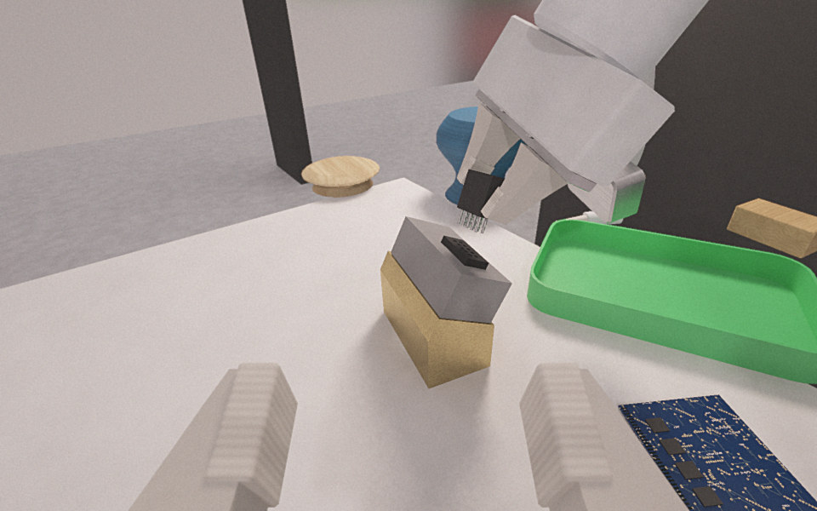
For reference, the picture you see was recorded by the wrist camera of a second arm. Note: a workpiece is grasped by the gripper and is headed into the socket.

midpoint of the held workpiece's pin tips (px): (469, 228)
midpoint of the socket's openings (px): (465, 248)
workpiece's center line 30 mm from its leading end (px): (483, 183)
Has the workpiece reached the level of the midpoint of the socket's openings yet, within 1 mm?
no
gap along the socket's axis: 14.0 mm
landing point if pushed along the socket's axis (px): (460, 247)
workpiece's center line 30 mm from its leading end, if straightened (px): (489, 186)
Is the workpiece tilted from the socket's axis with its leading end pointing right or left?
right
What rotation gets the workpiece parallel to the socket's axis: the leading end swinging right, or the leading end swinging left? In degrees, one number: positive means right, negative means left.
-8.0
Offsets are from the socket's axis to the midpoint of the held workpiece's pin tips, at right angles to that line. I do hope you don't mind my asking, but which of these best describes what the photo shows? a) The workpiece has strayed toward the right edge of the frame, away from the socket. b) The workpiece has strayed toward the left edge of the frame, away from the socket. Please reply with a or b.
b
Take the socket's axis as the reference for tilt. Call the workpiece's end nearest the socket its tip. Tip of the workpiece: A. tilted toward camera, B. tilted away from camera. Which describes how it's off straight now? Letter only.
A
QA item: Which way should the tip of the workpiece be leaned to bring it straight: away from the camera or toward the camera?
The tip should be leaned 5.8° away from the camera.
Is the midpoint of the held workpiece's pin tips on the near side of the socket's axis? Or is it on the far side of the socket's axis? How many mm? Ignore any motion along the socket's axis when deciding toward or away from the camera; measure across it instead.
Unclear from this view: somewhere between 10.0 mm to the near side and 1.0 mm to the far side. I'd look again from closer, or from another side.
